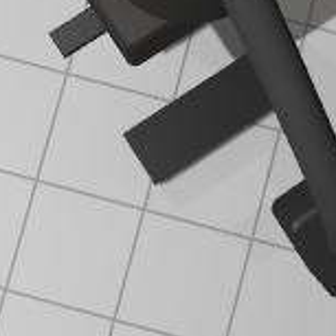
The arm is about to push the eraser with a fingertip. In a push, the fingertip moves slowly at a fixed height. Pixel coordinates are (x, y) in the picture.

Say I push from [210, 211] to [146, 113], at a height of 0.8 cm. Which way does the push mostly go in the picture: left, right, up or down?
up

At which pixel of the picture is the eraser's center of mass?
[200, 119]

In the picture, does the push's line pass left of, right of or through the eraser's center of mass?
Left of it

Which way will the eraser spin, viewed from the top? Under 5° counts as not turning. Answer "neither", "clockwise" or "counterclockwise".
clockwise
